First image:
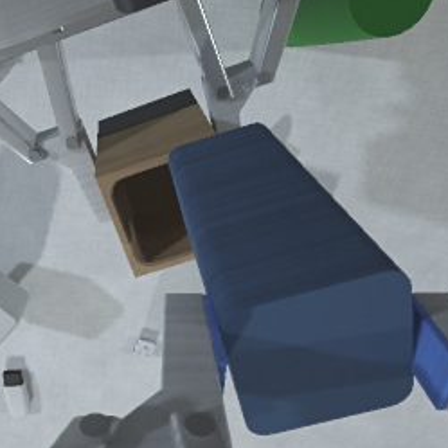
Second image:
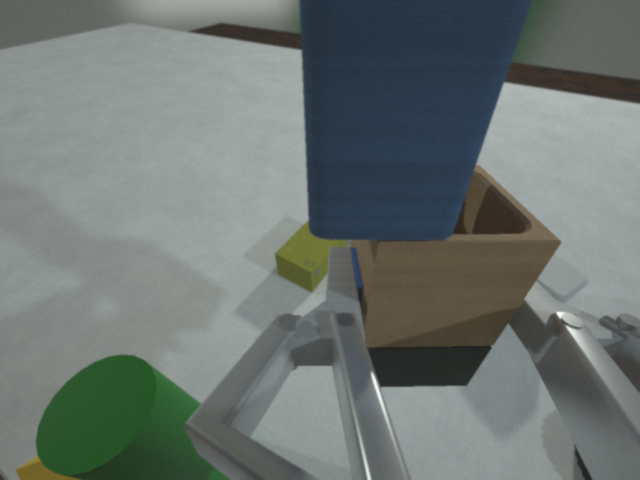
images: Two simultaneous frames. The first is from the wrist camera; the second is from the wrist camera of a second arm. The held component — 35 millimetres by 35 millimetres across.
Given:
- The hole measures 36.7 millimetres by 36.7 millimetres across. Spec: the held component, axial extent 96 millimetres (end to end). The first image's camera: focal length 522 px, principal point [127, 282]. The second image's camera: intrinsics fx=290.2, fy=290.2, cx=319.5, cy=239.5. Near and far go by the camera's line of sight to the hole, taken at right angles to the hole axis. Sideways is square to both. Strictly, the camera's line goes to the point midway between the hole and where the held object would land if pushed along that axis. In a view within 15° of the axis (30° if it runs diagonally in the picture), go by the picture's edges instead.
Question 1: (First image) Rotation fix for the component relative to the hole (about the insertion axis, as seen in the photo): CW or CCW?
CCW

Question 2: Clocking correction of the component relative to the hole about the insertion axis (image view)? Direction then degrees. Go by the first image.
CCW 2 deg

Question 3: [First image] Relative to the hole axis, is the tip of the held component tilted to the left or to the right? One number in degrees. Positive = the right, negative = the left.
-1

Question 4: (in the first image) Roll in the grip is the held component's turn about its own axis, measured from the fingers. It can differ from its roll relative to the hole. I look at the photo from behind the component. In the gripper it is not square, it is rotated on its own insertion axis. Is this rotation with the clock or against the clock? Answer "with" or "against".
against

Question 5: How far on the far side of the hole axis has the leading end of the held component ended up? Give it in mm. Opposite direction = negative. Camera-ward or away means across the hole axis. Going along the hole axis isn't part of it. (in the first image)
-4.5

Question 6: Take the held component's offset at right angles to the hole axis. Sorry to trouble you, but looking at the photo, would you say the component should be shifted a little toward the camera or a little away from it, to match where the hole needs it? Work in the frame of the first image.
away
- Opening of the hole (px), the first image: [173, 212]
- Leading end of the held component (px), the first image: [225, 182]
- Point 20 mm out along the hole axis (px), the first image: [179, 237]
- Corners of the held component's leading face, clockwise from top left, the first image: [164, 150], [266, 118], [281, 211], [188, 238]
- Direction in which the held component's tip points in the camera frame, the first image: [-0.04, -0.53, 0.85]
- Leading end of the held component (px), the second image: [373, 201]
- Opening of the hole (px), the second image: [439, 195]
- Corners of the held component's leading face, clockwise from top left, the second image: [313, 173], [420, 173], [459, 240], [307, 239]
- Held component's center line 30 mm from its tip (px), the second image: [388, 80]
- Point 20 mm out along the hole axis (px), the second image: [459, 126]
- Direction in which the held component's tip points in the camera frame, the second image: [0.01, 0.79, 0.62]
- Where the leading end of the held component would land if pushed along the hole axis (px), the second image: [372, 205]
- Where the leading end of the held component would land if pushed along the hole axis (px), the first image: [224, 180]
